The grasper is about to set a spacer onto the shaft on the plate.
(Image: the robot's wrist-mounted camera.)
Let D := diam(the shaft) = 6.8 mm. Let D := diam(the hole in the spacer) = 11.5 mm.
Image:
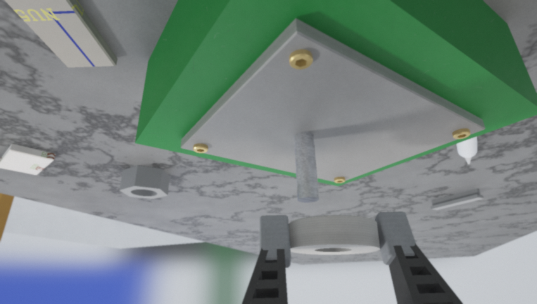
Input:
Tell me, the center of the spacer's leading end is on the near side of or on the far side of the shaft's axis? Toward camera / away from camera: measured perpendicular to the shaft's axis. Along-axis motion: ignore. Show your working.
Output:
Leading end at [331, 224], shaft at [308, 199]
Gap along the axis ≈ 6.7 mm
Pushed straight on, it lands at [329, 203]
Its miss has a component of 4.9 px to the far side
Scale that way ≈ 0.78 px/mm
Offset = 4.9 / 0.78 = 6.3 mm
Answer: Far side
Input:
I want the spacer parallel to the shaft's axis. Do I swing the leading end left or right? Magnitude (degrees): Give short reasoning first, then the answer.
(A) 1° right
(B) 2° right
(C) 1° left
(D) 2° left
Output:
Leading end at [331, 224]
10 mm back along its center line: [333, 256]
If it were straight, that would be at [334, 256]
The difference has a component of 1.0 px left
At about 3.3 px/mm, that's 1.0 / 3.3 = 0.3 mm
Its back end leans asin(0.3 / 10) = 2° that way, so its leading end points right
Answer: D
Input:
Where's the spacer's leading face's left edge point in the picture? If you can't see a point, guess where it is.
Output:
[288, 225]
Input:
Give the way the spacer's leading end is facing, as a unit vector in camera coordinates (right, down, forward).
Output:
[0.01, -0.92, 0.39]
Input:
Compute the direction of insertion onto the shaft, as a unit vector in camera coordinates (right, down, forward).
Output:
[-0.02, -0.92, 0.40]
